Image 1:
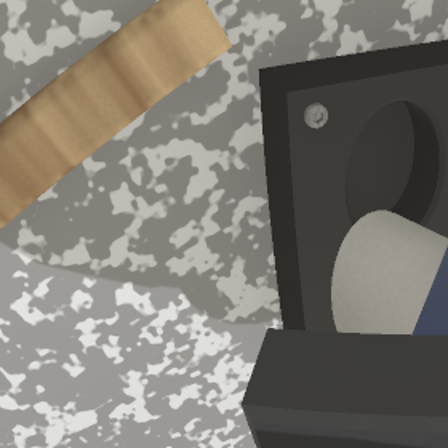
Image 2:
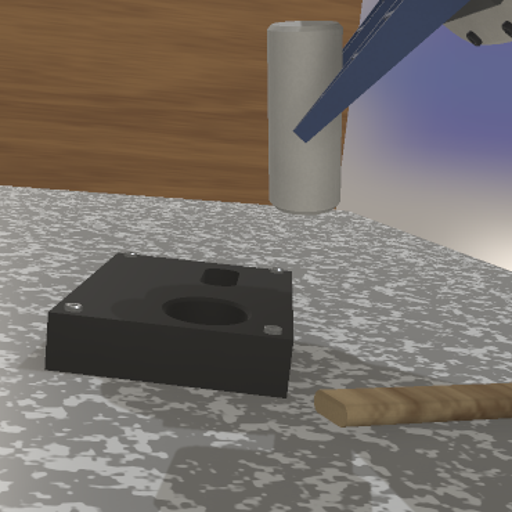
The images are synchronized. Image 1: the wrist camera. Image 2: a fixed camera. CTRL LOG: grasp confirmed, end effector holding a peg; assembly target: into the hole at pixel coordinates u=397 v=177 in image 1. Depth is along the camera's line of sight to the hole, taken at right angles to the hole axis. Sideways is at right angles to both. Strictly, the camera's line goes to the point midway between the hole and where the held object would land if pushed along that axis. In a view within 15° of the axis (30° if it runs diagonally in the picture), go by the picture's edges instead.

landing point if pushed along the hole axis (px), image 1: [297, 205]

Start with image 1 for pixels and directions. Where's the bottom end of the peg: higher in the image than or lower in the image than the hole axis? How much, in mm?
18.4 mm lower

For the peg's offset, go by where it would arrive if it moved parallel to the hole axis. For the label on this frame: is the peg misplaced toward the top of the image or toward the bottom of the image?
Bottom
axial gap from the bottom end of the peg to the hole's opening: 32.5 mm

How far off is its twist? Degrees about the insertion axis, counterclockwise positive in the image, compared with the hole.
+4.0

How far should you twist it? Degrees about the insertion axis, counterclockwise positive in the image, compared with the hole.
-4.0
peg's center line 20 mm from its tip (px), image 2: [304, 128]
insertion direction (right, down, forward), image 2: [-0.09, 0.97, 0.23]
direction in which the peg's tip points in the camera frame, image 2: [0.04, 0.94, 0.34]
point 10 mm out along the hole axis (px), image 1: [422, 197]
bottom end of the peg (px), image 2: [304, 203]
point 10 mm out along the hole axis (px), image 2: [210, 275]

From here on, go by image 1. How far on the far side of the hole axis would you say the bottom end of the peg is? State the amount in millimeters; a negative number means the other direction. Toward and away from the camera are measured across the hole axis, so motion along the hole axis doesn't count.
-14.7

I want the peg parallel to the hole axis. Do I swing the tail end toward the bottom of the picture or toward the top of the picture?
down
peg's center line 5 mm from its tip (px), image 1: [397, 304]
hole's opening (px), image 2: [207, 310]
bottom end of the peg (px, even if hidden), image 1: [378, 292]
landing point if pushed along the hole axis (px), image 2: [290, 319]
